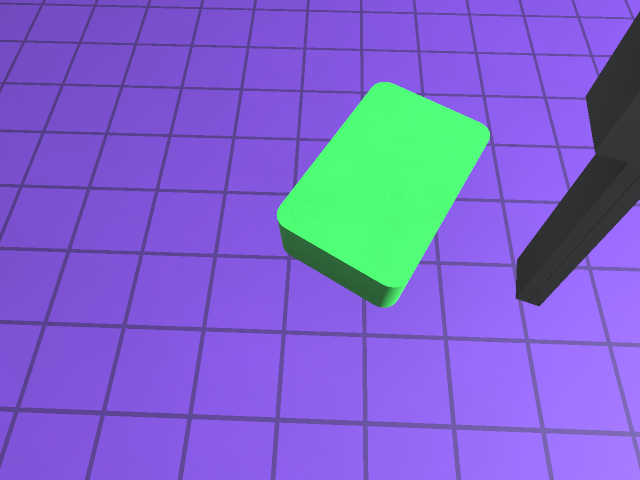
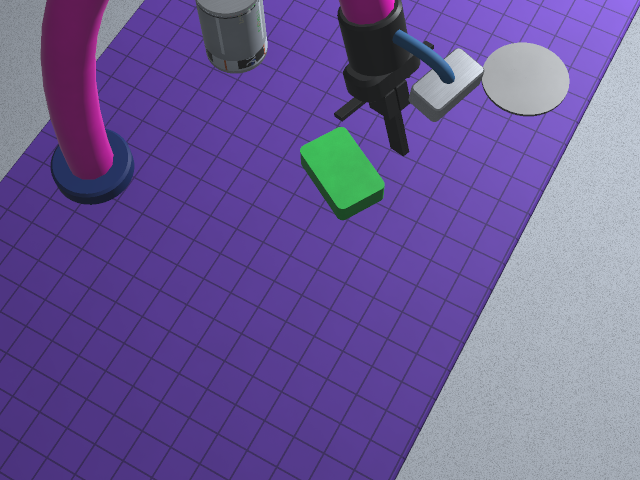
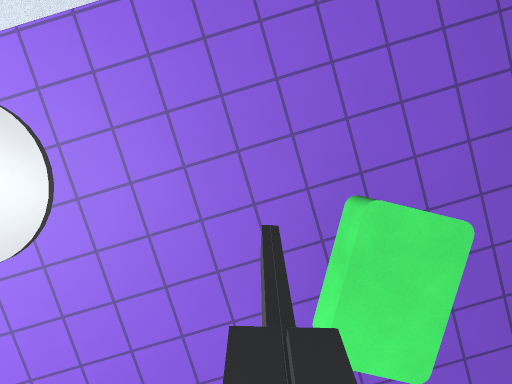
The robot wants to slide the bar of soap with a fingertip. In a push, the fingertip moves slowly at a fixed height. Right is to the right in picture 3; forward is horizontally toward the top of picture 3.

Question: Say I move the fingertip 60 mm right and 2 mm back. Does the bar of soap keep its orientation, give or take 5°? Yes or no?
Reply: No
